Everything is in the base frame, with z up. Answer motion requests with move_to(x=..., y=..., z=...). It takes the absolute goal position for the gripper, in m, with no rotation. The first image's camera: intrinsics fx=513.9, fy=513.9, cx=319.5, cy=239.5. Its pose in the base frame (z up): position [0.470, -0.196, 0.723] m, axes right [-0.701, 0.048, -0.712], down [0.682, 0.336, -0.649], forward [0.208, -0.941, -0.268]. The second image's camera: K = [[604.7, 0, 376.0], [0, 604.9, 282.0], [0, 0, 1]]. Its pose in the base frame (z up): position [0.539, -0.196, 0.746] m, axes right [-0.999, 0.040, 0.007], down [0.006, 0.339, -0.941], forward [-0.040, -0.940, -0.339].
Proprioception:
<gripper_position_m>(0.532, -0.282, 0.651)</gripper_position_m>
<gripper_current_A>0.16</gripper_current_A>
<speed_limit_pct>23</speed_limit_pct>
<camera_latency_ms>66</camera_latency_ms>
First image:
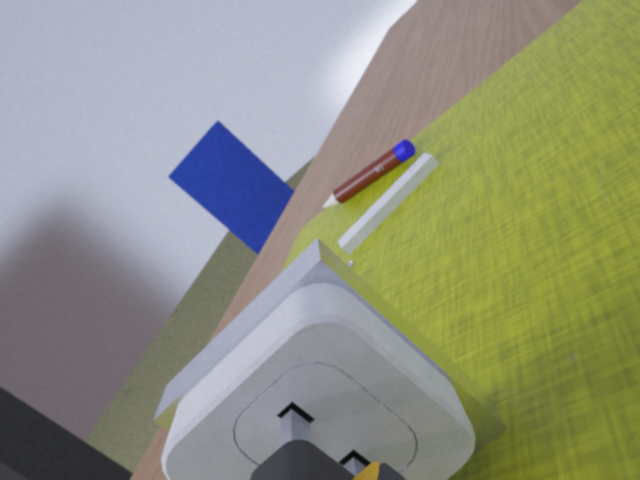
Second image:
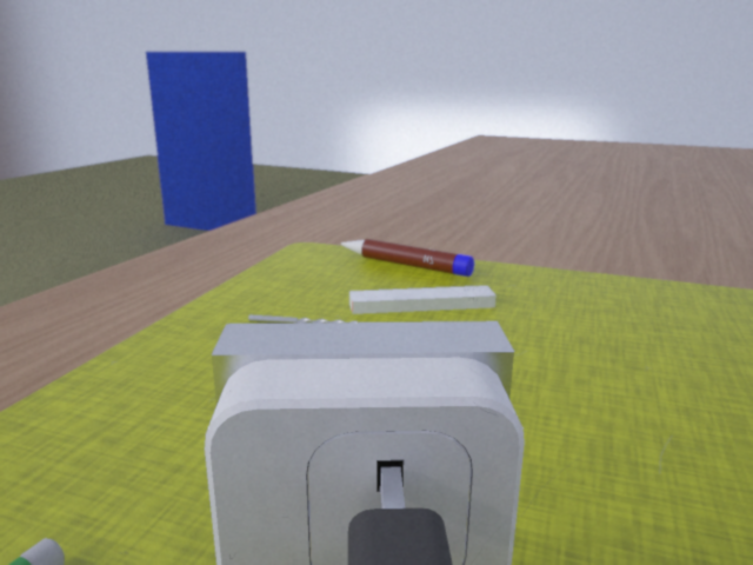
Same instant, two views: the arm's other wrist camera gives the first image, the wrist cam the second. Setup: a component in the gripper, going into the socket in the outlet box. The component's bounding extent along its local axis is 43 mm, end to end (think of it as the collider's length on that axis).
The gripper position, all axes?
(0.532, -0.282, 0.651)
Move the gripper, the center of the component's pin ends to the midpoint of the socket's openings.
move_to(x=0.532, y=-0.283, z=0.651)
